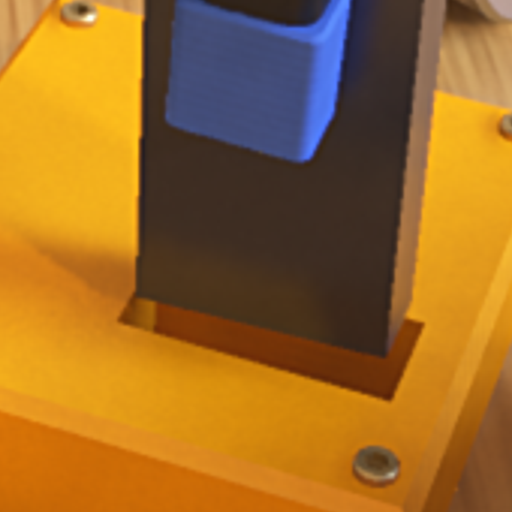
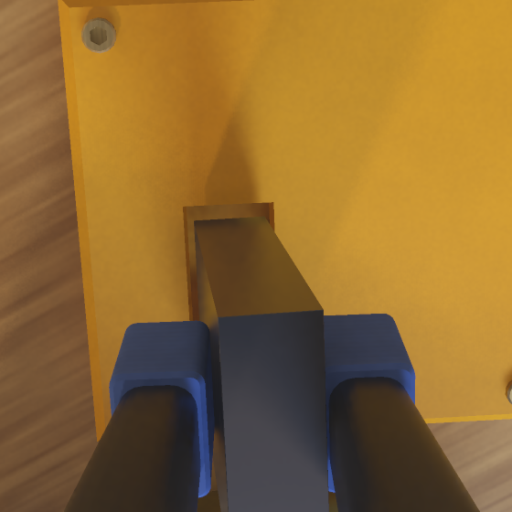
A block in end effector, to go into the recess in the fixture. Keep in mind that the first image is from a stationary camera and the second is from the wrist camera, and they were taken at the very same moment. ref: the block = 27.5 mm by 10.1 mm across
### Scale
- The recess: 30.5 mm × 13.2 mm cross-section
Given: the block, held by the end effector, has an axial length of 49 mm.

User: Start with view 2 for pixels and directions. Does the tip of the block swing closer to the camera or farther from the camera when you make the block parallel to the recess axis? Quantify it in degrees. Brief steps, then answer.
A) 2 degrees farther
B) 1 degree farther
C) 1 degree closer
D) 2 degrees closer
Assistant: If it were straight, the block would be seen about 19° from end-on
It's seen about 17° from end-on
Its tail end leans 19 - 17 = 2° closer to the camera, so its tip points farther from the camera
Answer: D
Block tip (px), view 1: [273, 300]
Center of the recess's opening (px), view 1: [271, 322]
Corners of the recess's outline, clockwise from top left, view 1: [159, 248], [425, 323], [391, 402], [115, 322]
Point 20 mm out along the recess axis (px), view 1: [287, 176]
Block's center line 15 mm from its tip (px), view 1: [281, 183]
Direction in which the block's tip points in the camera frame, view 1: [-0.02, 0.82, 0.58]
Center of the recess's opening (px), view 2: [233, 304]
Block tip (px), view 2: [233, 310]
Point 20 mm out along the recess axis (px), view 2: [236, 353]
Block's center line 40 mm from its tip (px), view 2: [266, 414]
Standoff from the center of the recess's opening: 3.1 mm
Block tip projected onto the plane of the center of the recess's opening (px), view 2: [233, 304]
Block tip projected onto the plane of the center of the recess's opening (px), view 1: [271, 322]
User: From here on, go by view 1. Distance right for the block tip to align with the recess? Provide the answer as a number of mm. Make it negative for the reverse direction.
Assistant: 0.0
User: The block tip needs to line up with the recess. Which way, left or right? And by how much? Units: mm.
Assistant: 0.0 mm
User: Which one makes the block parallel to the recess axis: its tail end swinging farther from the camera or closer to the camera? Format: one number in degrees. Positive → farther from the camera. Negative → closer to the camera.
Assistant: -4
